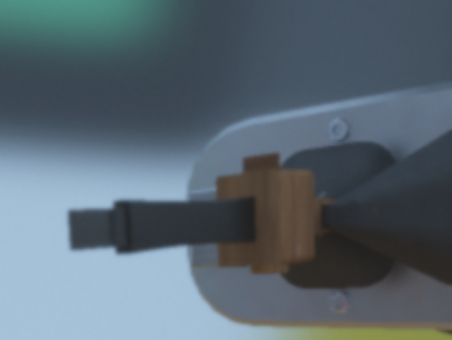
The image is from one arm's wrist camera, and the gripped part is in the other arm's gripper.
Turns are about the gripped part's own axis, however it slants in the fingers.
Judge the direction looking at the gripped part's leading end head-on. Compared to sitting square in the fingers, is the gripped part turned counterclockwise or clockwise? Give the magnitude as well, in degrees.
0°

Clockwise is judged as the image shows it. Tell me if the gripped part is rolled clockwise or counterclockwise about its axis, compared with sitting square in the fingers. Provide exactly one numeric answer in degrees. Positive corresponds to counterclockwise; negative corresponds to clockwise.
0
